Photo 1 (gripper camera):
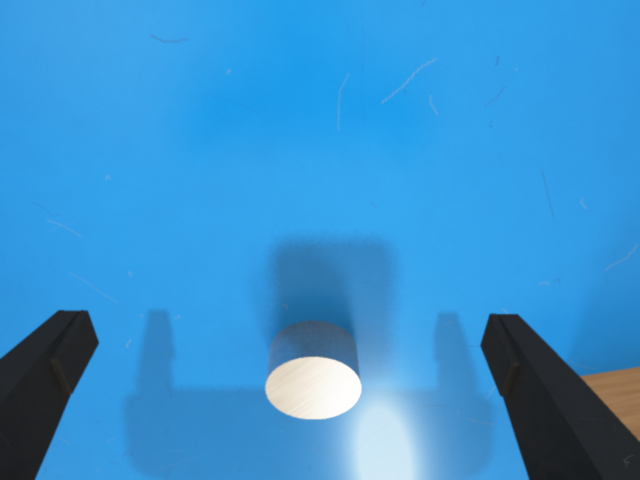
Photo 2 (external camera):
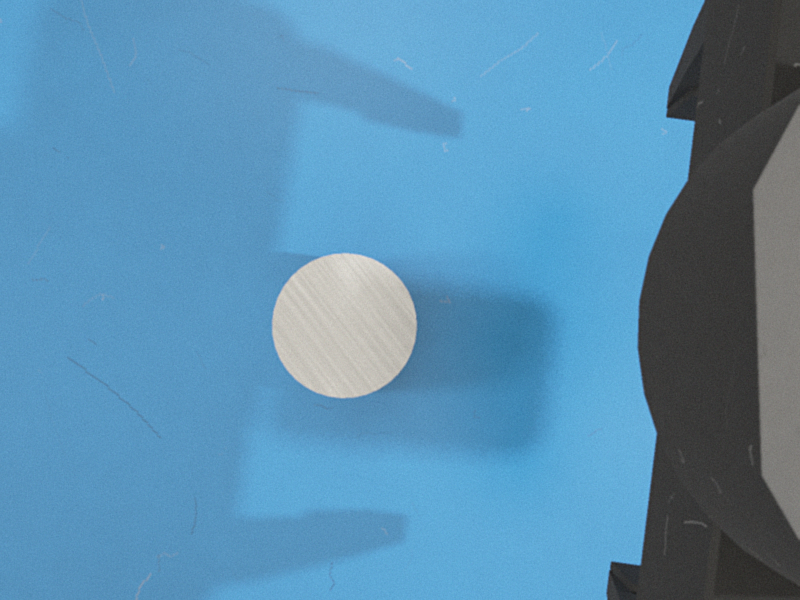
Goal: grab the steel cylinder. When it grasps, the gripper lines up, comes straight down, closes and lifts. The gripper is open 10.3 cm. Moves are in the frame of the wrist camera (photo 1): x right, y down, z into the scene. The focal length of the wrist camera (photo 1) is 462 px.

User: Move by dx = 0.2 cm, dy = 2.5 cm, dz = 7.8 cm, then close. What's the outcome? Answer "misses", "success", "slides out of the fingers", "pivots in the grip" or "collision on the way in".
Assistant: success
